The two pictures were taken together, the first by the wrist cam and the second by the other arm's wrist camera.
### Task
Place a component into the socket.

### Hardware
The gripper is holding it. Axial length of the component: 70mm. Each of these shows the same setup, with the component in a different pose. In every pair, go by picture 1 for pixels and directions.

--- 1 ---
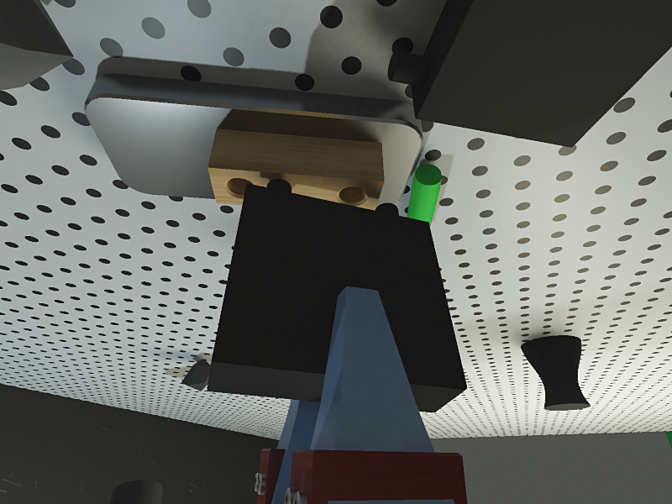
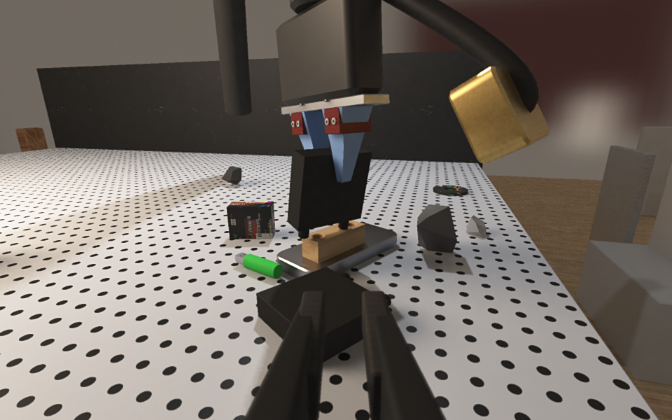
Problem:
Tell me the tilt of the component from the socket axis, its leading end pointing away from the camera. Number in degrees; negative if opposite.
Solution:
10
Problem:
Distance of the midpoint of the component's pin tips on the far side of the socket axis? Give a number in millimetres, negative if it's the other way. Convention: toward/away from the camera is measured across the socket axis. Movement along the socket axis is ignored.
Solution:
0.4
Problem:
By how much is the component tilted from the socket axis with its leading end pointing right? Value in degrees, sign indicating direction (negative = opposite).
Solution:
-1
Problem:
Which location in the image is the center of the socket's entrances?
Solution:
(297, 192)
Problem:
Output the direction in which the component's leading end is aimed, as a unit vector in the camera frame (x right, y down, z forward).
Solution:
[-0.02, -0.76, 0.65]

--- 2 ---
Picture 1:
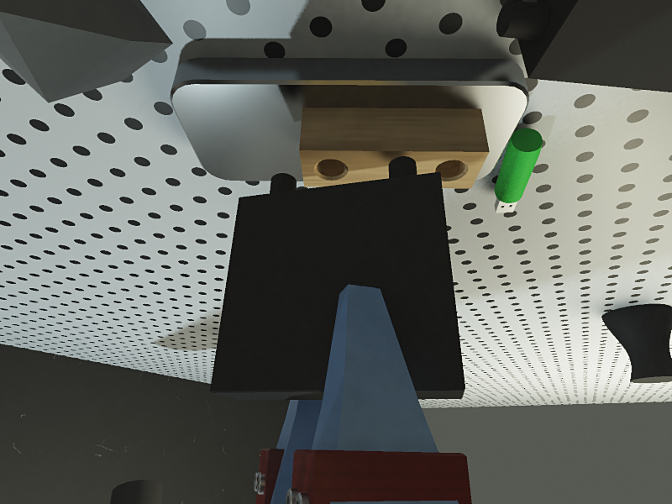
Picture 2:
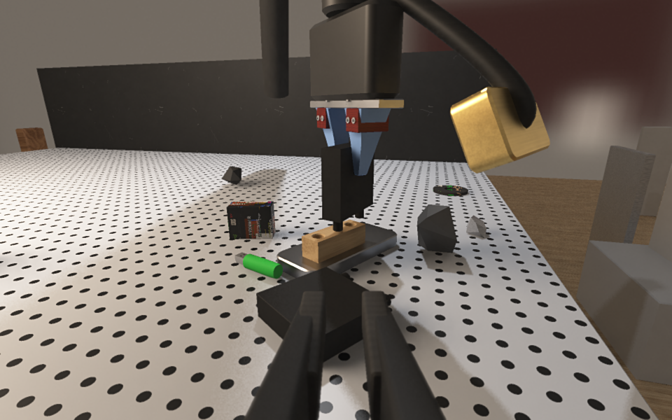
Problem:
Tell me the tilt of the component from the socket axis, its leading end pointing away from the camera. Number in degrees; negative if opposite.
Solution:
0
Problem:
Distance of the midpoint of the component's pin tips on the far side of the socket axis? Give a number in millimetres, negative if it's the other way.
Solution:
-2.8
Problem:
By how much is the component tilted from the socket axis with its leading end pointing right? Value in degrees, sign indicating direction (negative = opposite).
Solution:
0
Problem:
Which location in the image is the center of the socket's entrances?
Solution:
(390, 170)
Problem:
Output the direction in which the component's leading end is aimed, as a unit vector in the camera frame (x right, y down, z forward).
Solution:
[0.02, -0.90, 0.44]

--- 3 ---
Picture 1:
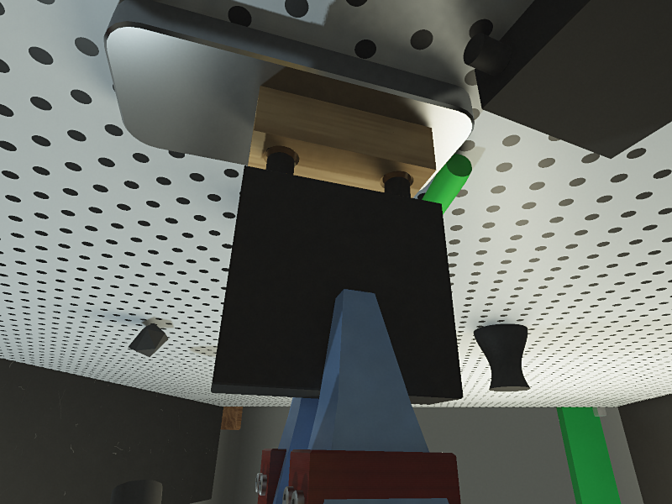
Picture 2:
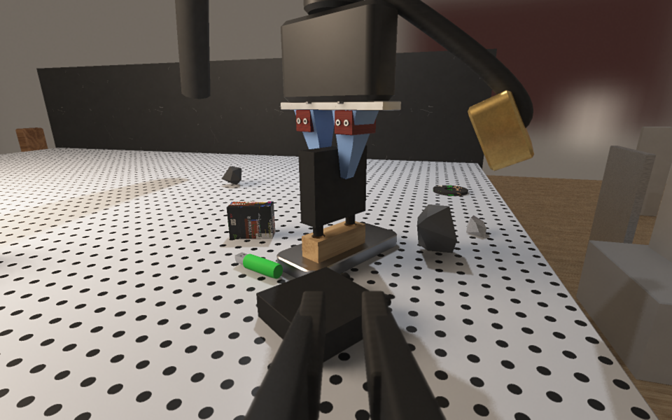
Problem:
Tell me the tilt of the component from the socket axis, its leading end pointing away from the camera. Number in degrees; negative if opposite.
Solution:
0
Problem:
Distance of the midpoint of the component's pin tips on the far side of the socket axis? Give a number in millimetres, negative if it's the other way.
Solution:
0.0
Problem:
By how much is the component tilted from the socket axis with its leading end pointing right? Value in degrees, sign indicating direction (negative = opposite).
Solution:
0
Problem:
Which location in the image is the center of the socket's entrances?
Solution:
(341, 170)
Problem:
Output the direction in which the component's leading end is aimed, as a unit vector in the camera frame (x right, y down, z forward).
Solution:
[0.02, -0.90, 0.44]

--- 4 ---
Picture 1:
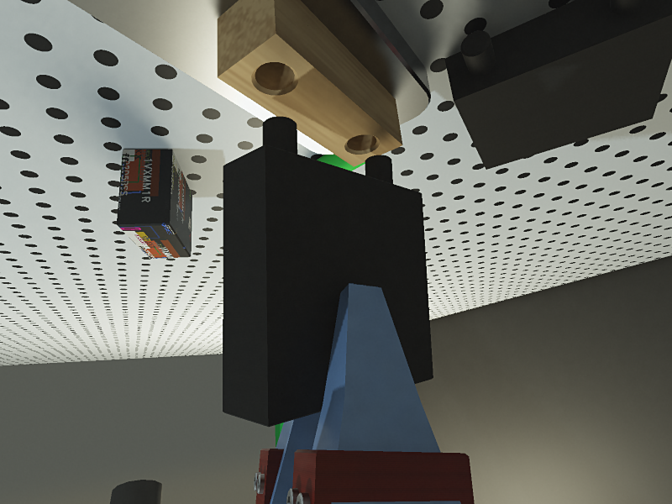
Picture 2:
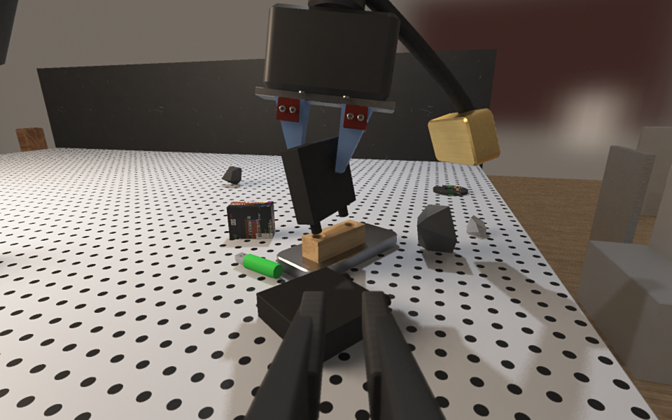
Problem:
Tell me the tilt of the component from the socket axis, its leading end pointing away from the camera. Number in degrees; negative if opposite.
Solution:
-10
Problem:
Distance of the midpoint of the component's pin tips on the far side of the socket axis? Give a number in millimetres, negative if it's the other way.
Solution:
3.8
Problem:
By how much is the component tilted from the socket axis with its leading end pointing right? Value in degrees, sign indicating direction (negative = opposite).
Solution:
4
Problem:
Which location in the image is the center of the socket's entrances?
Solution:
(324, 116)
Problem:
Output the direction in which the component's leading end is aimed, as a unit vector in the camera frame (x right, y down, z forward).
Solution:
[-0.03, -0.99, 0.13]
